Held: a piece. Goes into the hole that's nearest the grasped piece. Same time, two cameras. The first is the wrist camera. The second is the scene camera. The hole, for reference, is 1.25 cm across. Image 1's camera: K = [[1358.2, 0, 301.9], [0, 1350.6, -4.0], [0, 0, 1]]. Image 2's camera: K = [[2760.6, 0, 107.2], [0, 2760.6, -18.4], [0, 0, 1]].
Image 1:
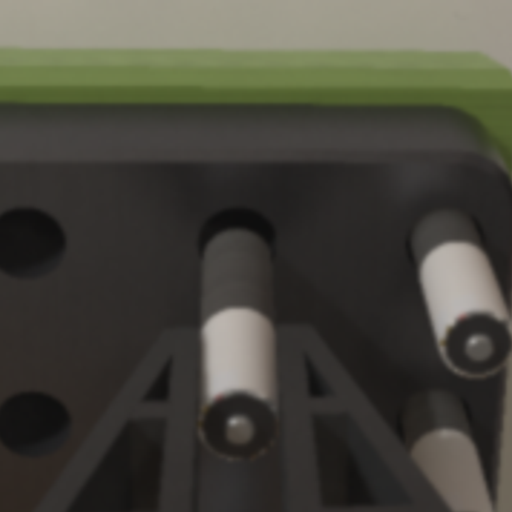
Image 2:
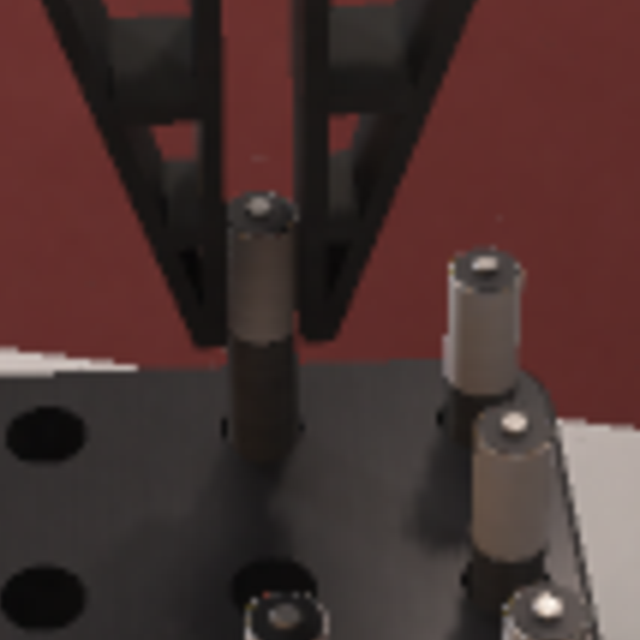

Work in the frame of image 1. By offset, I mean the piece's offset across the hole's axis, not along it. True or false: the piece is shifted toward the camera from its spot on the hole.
False
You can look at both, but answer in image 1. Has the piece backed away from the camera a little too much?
Yes
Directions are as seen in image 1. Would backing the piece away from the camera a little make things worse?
Yes
